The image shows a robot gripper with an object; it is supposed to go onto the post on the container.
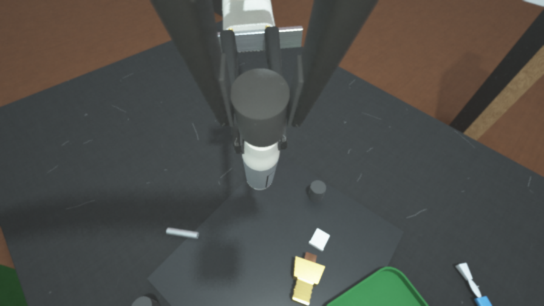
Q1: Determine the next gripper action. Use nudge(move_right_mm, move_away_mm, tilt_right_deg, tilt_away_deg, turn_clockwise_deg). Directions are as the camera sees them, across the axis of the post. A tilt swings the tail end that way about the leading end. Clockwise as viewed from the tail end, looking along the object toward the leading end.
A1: nudge(-0.1, 3.5, 2, -2, 0)
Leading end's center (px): [262, 126]
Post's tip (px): [261, 133]
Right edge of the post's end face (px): [278, 133]
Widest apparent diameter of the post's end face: 35 px
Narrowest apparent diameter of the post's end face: 32 px
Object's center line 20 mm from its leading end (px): [260, 107]
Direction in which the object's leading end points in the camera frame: [-0.01, 0.34, 0.94]
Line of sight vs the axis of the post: 23°
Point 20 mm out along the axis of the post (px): [262, 118]
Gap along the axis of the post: 18.3 mm
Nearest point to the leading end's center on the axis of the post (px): [262, 120]
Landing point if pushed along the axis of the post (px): [261, 138]
